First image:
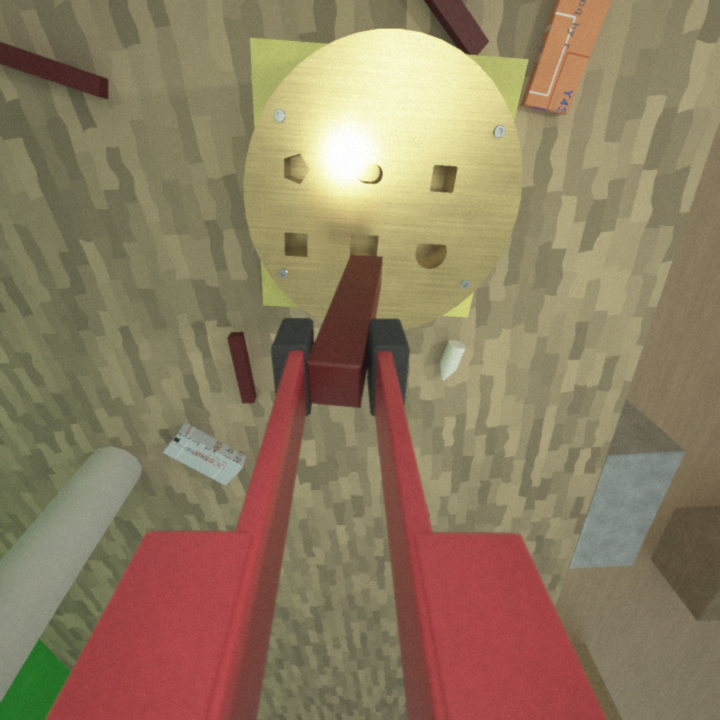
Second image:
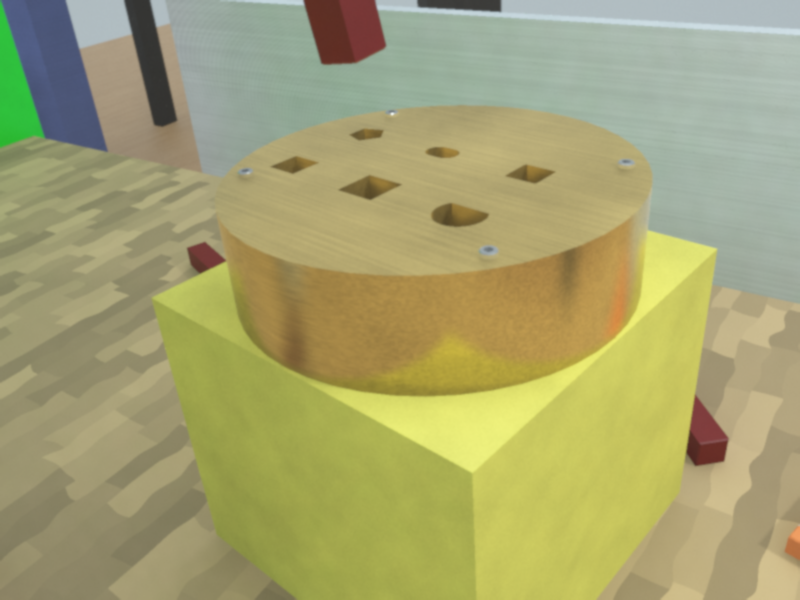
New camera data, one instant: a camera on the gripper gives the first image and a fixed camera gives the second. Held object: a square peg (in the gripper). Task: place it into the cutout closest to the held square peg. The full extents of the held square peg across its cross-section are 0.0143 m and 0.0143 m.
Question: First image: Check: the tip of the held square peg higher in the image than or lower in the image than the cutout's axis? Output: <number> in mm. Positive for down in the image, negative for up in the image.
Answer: 0.6
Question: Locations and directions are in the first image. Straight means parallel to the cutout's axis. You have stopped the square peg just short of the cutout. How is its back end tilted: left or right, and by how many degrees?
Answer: Left, 8°
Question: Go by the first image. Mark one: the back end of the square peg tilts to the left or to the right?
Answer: left
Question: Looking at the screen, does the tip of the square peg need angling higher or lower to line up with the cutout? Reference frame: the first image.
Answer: Lower
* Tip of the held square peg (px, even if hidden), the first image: (366, 270)
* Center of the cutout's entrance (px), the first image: (363, 249)
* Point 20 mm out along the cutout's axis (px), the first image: (365, 257)
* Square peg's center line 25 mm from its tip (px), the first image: (360, 293)
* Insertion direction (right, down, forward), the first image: [0.00, -0.49, 0.87]
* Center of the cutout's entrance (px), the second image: (369, 187)
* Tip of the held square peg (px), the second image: (354, 57)
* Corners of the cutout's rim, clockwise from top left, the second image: (337, 189), (369, 174), (402, 184), (370, 200)
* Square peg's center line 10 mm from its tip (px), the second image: (345, 23)
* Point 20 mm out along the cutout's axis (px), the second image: (364, 127)
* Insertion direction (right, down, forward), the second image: [0.07, 0.85, 0.51]
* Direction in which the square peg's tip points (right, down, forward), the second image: [0.23, 0.84, 0.49]
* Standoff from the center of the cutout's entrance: 42.0 mm
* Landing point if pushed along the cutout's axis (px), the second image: (367, 187)
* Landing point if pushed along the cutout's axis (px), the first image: (362, 250)
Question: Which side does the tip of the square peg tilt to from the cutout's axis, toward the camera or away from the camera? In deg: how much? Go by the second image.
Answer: 2 degrees toward
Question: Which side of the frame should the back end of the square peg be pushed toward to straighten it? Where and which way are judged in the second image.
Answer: Right
